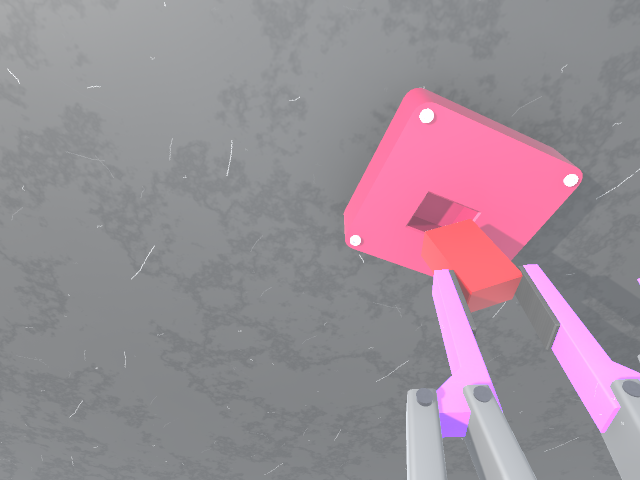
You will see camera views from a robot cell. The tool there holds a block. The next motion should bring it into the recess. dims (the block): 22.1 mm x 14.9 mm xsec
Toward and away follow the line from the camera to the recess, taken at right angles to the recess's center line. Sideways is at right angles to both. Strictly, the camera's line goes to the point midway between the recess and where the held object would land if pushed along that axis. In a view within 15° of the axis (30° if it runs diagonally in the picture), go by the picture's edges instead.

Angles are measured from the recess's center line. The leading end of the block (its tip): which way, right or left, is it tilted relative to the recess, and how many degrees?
Left, 13°
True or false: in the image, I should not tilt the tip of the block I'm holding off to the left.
True
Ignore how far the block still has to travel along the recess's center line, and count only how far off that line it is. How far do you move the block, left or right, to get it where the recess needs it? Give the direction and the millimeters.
2.1 mm right
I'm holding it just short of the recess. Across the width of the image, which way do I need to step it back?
To the right.
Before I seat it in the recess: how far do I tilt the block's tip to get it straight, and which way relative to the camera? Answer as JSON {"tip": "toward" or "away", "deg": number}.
{"tip": "away", "deg": 16}
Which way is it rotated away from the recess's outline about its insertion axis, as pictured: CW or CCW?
CCW
